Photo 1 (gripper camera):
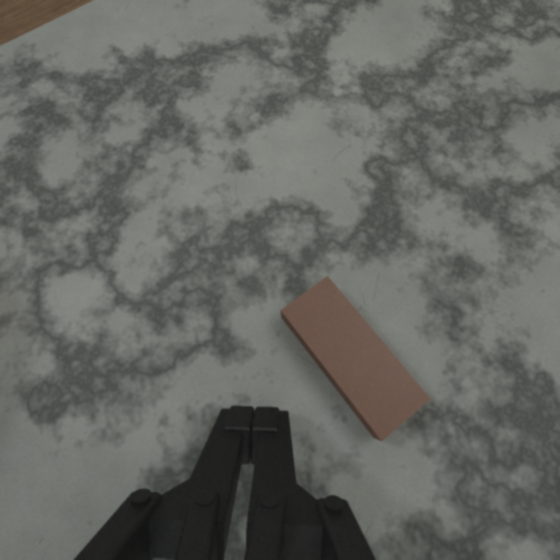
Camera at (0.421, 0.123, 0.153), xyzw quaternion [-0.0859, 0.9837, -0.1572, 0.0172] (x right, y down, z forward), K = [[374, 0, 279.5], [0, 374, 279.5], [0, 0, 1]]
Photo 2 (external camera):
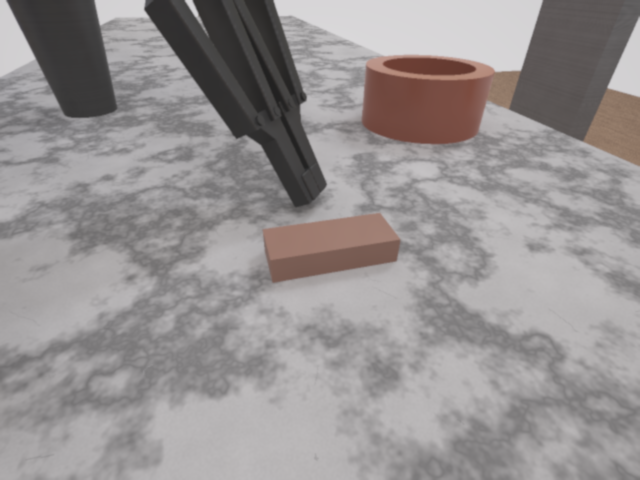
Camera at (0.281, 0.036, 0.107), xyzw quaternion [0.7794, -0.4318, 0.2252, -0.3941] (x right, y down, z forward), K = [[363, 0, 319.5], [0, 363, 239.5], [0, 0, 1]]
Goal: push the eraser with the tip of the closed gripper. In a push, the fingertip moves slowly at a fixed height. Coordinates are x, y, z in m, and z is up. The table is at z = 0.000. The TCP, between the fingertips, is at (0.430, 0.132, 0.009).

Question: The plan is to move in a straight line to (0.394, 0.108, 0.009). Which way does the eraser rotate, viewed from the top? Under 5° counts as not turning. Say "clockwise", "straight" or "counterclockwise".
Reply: counterclockwise

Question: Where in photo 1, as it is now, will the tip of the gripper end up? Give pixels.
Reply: (359, 374)

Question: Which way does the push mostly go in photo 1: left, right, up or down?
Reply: right

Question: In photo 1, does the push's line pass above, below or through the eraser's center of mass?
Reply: Below it
